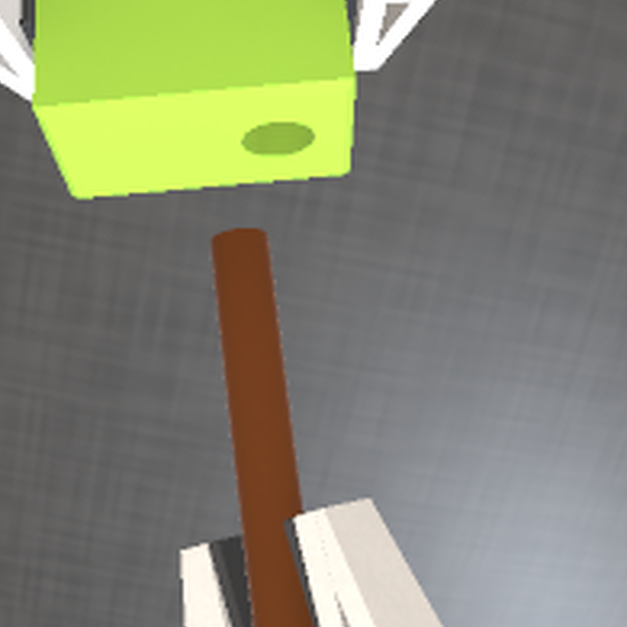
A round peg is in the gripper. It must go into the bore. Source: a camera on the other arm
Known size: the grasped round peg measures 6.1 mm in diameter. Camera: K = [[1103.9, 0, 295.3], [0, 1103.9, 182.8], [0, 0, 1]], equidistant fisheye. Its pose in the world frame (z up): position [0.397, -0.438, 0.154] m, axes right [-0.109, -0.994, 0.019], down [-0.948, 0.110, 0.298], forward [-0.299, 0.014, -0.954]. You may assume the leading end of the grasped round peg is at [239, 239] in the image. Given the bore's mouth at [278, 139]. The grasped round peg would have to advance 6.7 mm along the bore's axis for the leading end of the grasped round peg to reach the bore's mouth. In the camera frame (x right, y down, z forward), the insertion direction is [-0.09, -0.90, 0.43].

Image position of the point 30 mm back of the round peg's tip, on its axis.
[274, 532]

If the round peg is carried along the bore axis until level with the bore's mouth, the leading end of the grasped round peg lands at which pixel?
[234, 180]

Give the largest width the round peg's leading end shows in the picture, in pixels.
59 px

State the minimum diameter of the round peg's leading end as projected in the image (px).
22 px

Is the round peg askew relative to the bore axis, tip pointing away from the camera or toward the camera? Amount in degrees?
toward, 1°

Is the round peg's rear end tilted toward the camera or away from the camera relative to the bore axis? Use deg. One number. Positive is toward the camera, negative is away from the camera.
-1

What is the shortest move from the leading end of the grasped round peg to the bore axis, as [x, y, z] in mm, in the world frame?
[5.5, -5.2, 5.9]

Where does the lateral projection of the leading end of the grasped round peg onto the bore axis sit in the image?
[284, 201]

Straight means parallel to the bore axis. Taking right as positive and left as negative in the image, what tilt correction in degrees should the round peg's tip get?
2°

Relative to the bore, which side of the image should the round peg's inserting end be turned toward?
Right

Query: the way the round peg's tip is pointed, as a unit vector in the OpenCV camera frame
[-0.12, -0.90, 0.41]

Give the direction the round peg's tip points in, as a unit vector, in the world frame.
[0.75, 0.03, -0.66]

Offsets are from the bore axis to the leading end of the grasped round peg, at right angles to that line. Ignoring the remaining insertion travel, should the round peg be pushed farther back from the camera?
No.

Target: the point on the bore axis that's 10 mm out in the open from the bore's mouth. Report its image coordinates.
[287, 232]

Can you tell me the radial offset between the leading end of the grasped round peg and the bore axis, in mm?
9.6 mm
